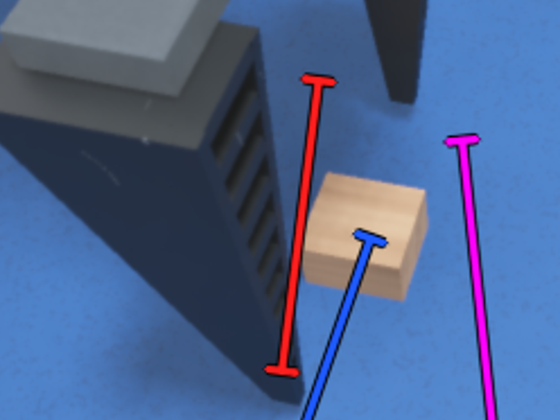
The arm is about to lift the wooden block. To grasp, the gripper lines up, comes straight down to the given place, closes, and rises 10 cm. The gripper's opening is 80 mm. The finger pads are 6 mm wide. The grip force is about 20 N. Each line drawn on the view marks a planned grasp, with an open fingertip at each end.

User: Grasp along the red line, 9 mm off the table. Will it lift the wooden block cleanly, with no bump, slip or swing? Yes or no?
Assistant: No
